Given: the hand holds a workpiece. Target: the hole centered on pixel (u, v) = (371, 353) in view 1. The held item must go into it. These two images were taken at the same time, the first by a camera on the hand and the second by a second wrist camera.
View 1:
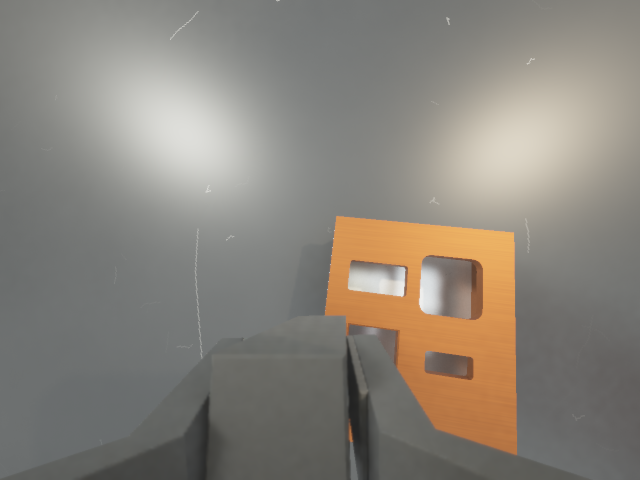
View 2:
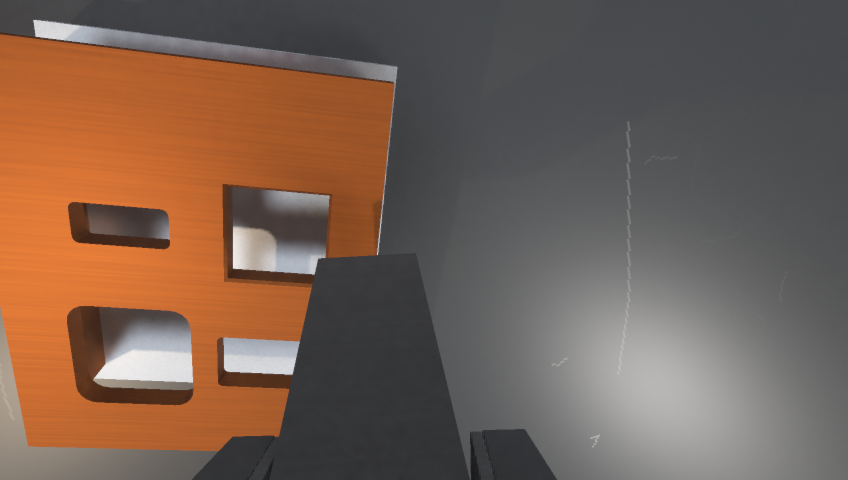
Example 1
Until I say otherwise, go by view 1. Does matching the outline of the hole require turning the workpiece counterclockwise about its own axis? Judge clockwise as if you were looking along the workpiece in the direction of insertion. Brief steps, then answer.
Across its tip, its midline runs from x=300, y=340 to x=345, y=340
Matched to the hole, that would run from x=300, y=337 to x=345, y=343
So it's rolled about 8° counterclockwise
=> no

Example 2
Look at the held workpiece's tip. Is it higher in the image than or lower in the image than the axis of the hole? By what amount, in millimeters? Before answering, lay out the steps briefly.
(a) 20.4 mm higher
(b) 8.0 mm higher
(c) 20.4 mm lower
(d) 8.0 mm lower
Tip at x=322, y=340, hole at x=371, y=353
Gap along the axis ≈ 16.5 mm
Pushed straight in, it lands at x=325, y=334
Its miss has a component of 18.0 px toward the top of the picture
Scale that way ≈ 2.25 px/mm
Offset = 18.0 / 2.25 = 8.0 mm
=> b

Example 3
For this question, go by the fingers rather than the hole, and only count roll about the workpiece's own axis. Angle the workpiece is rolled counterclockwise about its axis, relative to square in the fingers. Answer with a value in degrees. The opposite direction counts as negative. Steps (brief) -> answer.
Across its tip, its midline runs from x=300, y=340 to x=345, y=340
Square in the fingers, that would run from x=300, y=340 to x=345, y=340
So it's rolled about 0°
=> 0

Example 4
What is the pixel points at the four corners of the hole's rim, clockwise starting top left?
x=349, y=324, x=398, y=331, x=394, y=384, x=344, y=375

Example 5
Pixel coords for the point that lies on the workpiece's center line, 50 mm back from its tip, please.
x=304, y=375

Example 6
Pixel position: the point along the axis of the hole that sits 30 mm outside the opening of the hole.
x=379, y=371

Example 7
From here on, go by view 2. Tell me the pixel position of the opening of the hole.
x=276, y=238

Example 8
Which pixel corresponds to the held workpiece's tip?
x=370, y=297

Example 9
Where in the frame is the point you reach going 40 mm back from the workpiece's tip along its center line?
x=372, y=429

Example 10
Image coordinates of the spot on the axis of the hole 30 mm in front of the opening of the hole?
x=250, y=298

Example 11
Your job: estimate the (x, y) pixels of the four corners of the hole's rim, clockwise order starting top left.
x=225, y=186, x=329, y=196, x=323, y=286, x=226, y=279

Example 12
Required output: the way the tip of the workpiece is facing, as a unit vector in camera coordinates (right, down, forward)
[-0.10, -0.38, 0.92]

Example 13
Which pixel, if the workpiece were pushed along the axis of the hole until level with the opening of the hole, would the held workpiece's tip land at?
x=369, y=266
